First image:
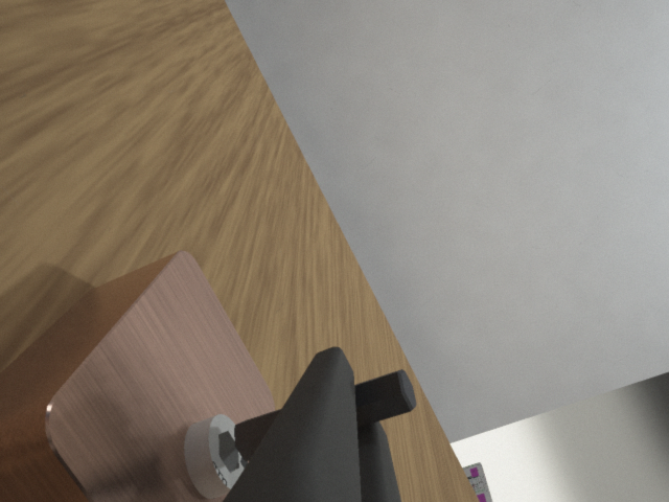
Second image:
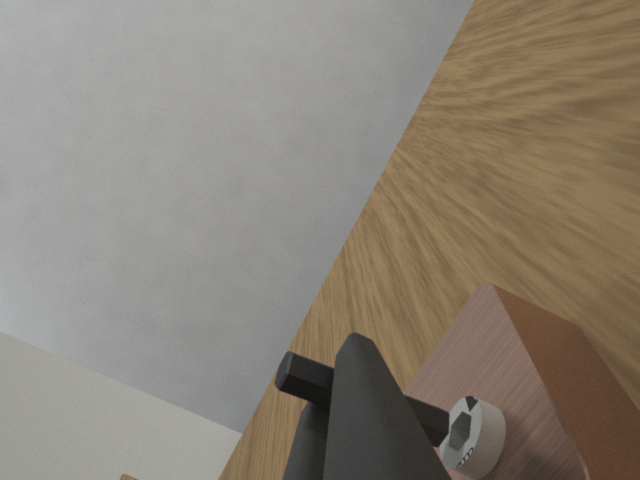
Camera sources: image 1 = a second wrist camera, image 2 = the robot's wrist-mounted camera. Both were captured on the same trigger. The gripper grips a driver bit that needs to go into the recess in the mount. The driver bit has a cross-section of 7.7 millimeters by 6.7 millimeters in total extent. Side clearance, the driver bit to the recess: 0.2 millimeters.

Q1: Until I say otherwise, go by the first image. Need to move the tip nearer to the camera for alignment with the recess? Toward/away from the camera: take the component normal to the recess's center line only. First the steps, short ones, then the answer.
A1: The first image: tip at (243, 441), recess at (229, 451)
The second image: tip at (440, 428), recess at (459, 431)
Let g be the gap along the axis, d the offset away from the first image's camera, and s the offset downward in the first image
s ≈ -0.8 mm
In the first image it looks 2.9 mm out along the axis: 0.89 g + 0.45 d = 2.9
In the second image it looks 0.9 mm across the axis (down is positive): -0.92 d - 0.39 s = 0.9
Solving: g = 3.6 mm, d = -0.6 mm
Answer: No
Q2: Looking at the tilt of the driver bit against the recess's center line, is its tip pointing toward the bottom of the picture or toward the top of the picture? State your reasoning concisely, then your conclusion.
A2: Tip at (243, 441)
30 mm back along its center line: (393, 393)
If it were straight, that would be at (394, 387)
The difference has a component of 5.7 px toward the bottom of the picture
At about 6.04 px/mm, that's 5.7 / 6.04 = 0.9 mm
Its rear end leans asin(0.9 / 30) = 2° that way, so its tip points toward the top of the picture
Answer: Up
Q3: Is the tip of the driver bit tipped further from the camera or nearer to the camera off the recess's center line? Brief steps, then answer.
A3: If it were straight, the driver bit would be seen about 64° from end-on
It's seen about 60° from end-on
Its rear end leans 64 - 60 = 4° nearer to the camera, so its tip points further from the camera
Answer: Further
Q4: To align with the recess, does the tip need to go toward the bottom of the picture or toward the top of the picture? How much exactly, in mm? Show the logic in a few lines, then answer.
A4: Tip at (243, 441), recess at (229, 451)
Gap along the axis ≈ 3.6 mm
Pushed straight in, it lands at (226, 447)
Its miss has a component of 4.8 px toward the top of the picture
Scale that way ≈ 5.61 px/mm
Offset = 4.8 / 5.61 = 0.9 mm
Answer: Down, 0.9 mm
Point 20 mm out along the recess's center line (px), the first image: (326, 416)
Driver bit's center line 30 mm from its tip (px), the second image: (296, 374)
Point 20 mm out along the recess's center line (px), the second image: (366, 389)
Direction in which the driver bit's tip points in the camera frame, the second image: [0.90, 0.39, 0.19]
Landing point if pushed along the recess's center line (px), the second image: (456, 435)
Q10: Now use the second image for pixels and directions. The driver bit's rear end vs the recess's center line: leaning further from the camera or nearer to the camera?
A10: Nearer
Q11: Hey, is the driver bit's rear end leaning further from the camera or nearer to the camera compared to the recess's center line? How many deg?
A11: Nearer, 3°
